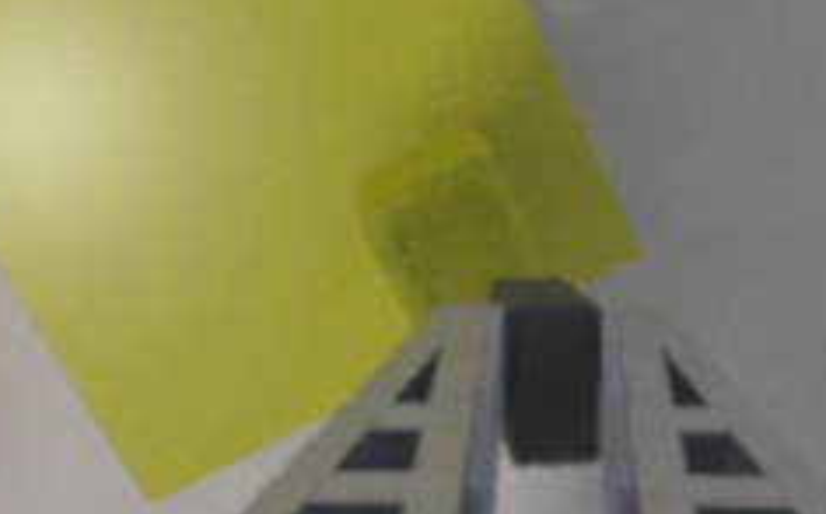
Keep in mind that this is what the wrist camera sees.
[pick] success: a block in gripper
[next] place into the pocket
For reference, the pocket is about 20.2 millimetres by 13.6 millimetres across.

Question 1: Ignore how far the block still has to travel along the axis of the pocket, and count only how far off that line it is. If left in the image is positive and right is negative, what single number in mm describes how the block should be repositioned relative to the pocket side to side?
+3.2 mm
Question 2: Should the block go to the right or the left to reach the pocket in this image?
The left
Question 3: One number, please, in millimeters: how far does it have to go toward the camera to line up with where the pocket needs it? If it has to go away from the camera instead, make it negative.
+2.1 mm
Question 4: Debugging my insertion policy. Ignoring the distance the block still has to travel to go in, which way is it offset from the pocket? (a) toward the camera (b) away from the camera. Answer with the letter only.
b
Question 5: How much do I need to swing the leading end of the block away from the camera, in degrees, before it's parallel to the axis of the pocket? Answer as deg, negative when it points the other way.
-7
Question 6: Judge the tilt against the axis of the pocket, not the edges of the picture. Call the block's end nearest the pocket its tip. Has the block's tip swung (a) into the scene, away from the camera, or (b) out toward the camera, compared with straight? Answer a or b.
a
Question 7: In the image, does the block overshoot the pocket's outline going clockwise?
Yes.
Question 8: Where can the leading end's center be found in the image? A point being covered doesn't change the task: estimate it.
[526, 345]
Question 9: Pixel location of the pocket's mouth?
[467, 267]
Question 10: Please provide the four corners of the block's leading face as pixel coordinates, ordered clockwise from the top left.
[494, 284], [558, 283], [557, 405], [495, 407]
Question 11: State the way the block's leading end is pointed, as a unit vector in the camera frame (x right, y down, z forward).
[-0.17, -0.07, 0.98]
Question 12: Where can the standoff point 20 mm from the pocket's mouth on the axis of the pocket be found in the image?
[482, 311]
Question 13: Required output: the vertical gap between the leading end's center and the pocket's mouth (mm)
30.8
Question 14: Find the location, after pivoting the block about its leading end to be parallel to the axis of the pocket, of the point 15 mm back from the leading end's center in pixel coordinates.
[547, 394]
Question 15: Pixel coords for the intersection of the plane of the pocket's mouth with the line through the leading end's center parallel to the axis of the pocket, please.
[495, 272]
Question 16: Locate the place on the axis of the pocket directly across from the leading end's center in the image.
[492, 339]
